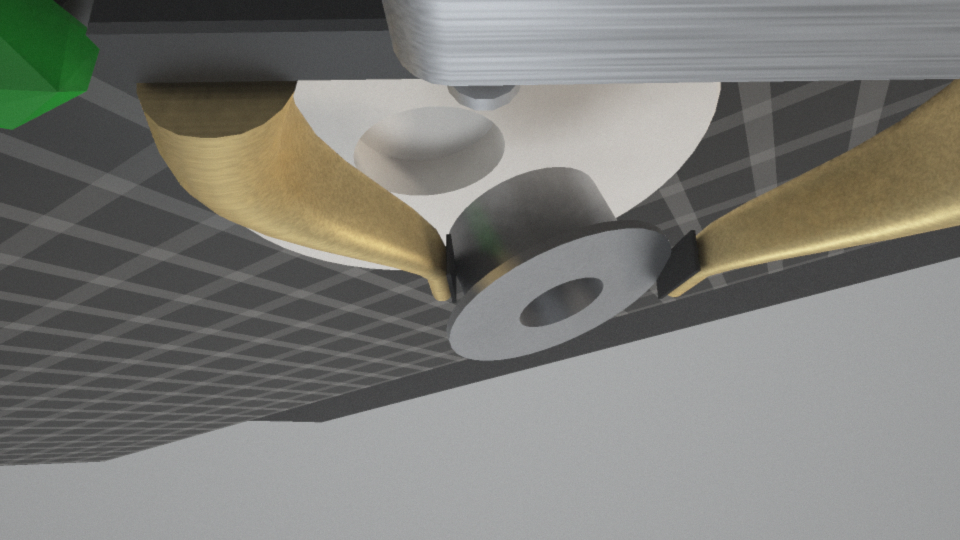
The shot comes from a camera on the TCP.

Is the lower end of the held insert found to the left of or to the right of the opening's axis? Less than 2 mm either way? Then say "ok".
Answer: right

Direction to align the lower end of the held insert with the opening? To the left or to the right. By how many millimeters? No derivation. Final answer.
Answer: left, 19 mm

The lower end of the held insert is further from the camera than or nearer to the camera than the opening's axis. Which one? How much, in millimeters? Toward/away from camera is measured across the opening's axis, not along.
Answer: nearer, 4 mm

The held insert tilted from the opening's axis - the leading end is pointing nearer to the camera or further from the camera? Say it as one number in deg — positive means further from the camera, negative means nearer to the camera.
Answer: 7

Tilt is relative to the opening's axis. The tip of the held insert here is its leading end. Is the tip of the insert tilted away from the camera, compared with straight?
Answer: Yes

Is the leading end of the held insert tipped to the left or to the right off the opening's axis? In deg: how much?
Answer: left, 12 degrees

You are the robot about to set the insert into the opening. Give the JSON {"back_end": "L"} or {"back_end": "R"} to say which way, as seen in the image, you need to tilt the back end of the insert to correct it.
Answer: {"back_end": "L"}

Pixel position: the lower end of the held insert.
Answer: [522, 224]

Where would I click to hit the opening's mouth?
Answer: [430, 156]

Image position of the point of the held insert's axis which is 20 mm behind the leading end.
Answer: [558, 296]

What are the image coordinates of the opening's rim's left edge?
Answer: [356, 169]

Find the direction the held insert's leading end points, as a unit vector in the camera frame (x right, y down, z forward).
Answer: [-0.35, -0.81, 0.47]

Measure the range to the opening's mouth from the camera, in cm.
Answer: 14.1 cm

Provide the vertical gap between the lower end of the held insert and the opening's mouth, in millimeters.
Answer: 25 mm

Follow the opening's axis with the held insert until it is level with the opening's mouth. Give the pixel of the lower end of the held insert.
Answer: [504, 134]

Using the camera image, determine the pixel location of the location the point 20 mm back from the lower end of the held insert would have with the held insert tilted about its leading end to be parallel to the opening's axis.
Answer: [539, 306]
